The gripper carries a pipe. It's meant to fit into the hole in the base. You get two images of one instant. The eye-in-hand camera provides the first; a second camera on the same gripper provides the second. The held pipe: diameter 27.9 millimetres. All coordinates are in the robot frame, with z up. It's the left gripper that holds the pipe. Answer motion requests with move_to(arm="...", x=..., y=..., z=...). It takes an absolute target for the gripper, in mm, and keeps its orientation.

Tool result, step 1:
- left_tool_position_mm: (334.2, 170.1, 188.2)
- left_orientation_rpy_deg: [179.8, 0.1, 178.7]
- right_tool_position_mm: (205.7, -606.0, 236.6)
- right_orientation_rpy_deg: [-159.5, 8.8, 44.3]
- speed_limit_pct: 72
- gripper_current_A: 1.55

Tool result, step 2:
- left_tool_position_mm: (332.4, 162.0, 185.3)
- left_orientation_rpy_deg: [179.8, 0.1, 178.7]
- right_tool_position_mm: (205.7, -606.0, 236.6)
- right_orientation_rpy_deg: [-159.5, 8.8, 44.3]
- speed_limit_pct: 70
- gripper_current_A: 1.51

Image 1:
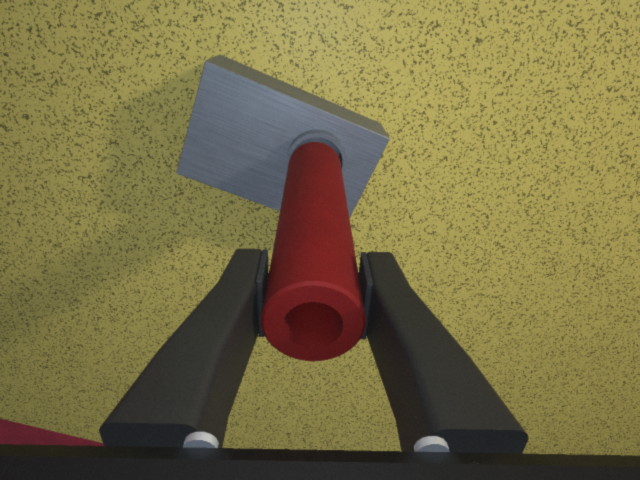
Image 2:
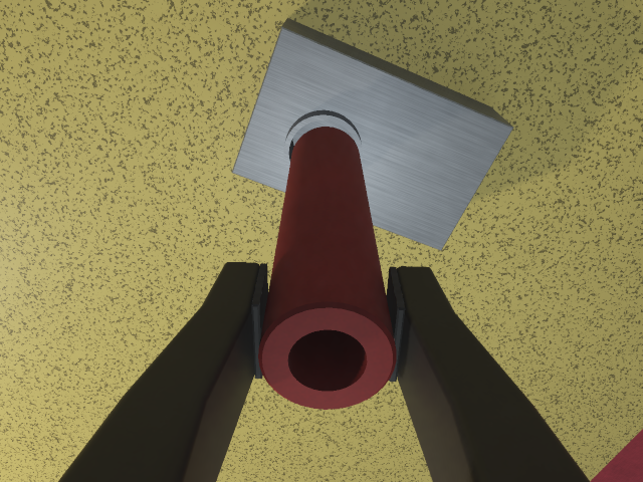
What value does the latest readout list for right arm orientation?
[-159.5, 8.8, 44.3]
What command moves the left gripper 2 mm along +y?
move_to(arm="left", x=332.4, y=164.0, z=185.3)
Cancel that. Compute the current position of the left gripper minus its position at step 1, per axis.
(-1.8, -8.1, -2.9)
